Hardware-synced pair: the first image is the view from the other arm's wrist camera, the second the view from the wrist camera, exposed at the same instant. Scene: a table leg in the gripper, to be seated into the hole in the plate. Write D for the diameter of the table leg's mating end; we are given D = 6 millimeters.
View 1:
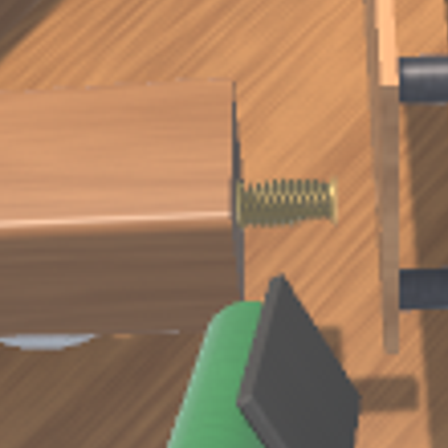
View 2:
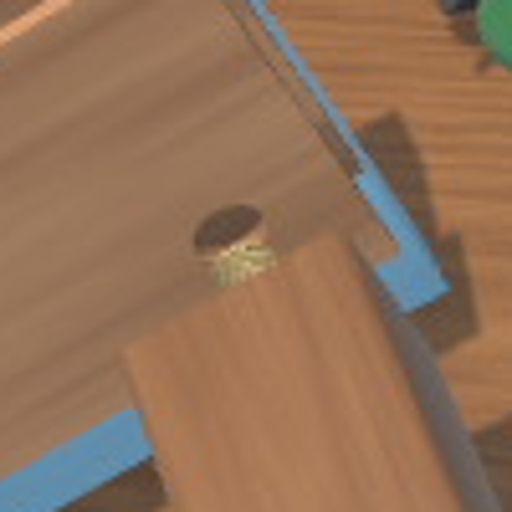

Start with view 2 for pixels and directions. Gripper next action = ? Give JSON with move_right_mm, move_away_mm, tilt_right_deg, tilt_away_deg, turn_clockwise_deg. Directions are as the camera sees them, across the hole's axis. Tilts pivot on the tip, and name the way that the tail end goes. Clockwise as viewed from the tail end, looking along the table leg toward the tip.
{"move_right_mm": -0.1, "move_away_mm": 1.2, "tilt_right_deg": 0, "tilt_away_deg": 0, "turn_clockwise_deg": 0}
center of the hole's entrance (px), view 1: (378, 203)
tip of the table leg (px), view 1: (336, 200)
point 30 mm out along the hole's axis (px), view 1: (127, 214)
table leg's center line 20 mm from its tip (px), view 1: (167, 208)
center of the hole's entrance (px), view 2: (230, 233)
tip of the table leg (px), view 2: (242, 263)
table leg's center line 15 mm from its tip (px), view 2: (291, 384)
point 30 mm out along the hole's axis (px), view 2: (329, 479)
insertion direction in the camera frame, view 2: [-0.34, -0.83, 0.45]
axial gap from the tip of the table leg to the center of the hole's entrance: 0.50 cm
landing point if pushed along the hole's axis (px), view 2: (227, 225)
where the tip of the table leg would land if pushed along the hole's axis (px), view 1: (378, 198)

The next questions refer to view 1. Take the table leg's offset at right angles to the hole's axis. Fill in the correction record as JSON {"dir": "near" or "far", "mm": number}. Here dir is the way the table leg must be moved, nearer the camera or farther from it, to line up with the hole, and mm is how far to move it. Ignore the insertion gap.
{"dir": "far", "mm": 1.1}

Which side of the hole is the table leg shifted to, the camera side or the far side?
The camera side, 1.1 mm.
